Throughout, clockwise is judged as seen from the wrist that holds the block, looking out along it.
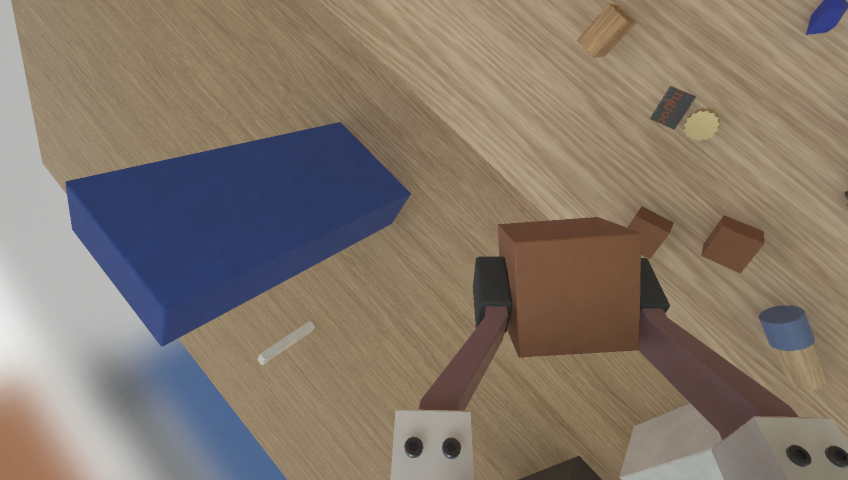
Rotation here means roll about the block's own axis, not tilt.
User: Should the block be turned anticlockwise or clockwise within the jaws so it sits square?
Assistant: Clockwise

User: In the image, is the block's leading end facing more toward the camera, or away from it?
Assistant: Away
